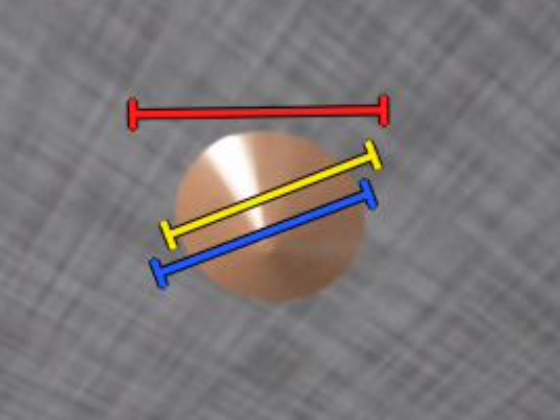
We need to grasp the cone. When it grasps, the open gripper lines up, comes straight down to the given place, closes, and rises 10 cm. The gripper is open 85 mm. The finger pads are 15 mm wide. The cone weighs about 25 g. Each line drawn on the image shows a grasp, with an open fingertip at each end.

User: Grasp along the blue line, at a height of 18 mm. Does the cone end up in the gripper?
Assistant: No
